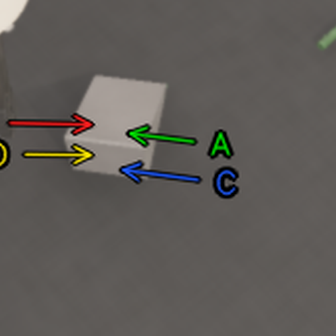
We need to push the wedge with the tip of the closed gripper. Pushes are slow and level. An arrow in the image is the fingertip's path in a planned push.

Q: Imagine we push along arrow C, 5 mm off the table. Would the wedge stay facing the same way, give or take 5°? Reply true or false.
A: false
